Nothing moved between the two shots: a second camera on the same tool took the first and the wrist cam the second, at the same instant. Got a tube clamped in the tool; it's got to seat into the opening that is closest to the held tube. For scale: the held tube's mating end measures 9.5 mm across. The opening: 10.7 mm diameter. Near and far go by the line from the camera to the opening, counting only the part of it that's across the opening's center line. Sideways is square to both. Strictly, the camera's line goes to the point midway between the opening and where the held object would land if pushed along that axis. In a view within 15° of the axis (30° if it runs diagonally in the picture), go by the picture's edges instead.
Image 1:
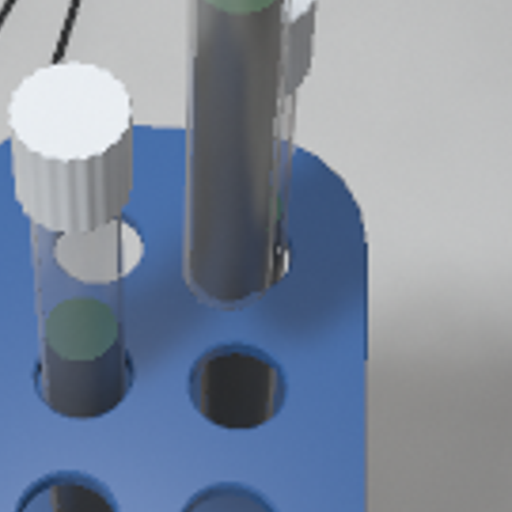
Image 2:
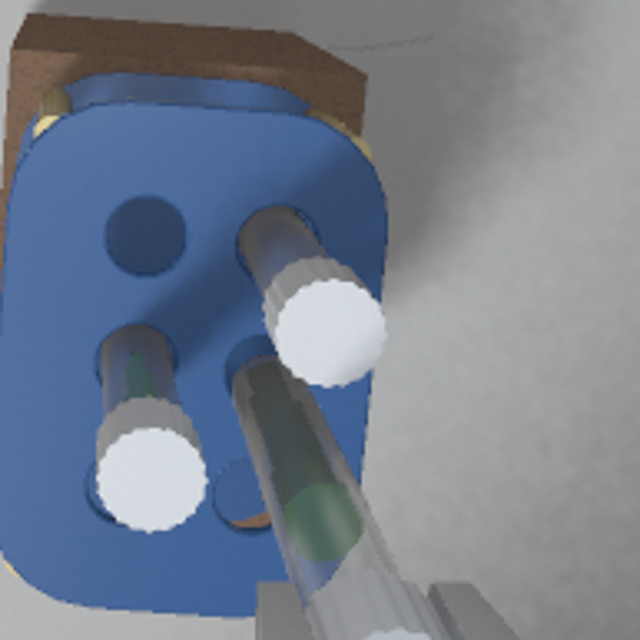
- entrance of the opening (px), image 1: x=238, y=384
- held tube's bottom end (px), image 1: x=227, y=276
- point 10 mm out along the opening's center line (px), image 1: x=240, y=336
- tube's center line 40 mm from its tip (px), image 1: x=237, y=38
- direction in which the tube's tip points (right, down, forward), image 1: [0.00, 0.71, 0.70]
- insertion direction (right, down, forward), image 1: [0.00, 0.71, 0.70]
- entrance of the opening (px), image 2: x=265, y=373
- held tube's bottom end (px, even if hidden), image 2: x=268, y=389
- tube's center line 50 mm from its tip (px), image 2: x=325, y=528
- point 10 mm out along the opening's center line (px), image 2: x=274, y=393
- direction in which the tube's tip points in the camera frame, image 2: [0.01, -0.19, 0.98]
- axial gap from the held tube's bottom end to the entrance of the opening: 18 mm
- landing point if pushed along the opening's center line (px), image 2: x=254, y=353
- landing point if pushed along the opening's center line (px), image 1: x=223, y=362
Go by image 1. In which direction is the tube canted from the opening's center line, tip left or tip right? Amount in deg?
0°
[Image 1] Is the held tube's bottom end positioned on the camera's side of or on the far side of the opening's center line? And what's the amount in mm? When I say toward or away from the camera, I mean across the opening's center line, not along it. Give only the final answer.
far side, 3 mm
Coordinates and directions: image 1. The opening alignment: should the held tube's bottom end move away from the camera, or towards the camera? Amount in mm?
towards, 3 mm
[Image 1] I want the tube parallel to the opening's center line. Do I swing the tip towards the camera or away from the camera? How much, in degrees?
0°
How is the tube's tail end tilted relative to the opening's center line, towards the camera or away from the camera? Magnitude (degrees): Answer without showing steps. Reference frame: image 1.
0°
